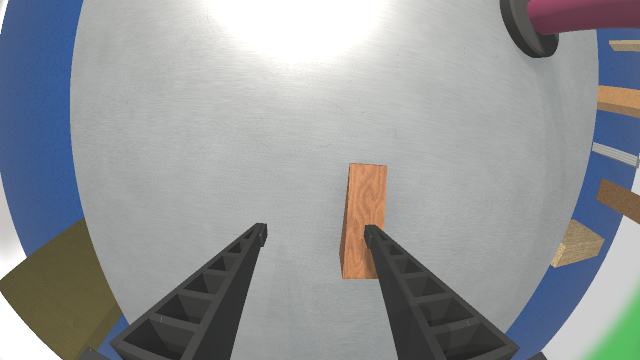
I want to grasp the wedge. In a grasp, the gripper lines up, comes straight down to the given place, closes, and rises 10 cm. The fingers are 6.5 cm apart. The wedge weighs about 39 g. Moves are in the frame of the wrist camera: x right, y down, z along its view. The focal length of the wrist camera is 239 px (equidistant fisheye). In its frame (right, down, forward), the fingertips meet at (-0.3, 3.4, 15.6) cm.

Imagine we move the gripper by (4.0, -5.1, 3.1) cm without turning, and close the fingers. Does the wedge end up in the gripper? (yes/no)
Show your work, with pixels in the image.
Open fingertips: (326, 156) and (405, 159)
Their height above the table: 1.4 cm
Way in: clear.
Between the pads: nothing. They close 3.2 cm to the side of it.
Answer: no
